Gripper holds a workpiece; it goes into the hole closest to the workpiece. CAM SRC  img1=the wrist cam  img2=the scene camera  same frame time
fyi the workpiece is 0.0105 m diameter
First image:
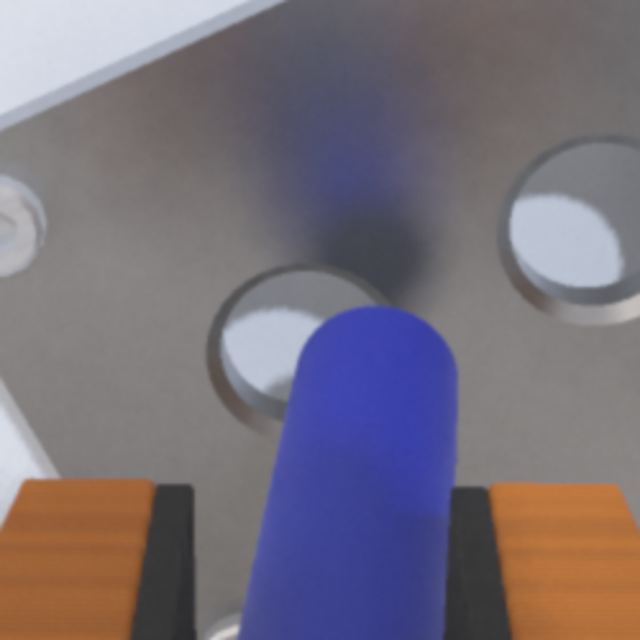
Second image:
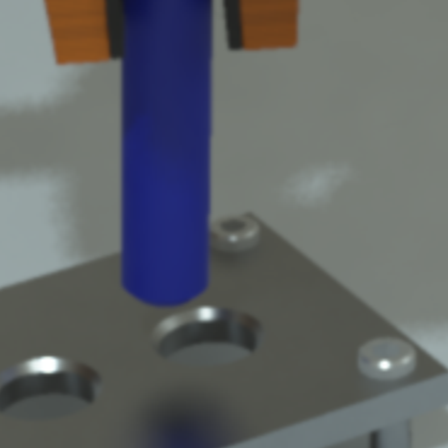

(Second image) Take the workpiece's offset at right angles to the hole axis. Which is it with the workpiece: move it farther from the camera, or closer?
Move it farther from the camera, 2.9 mm.
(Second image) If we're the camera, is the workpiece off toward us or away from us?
toward us
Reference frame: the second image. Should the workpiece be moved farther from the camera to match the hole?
Yes
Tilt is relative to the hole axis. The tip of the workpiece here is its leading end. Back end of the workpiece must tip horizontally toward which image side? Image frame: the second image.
Left
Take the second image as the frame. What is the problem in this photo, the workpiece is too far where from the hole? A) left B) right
A
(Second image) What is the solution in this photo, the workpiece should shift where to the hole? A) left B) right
B
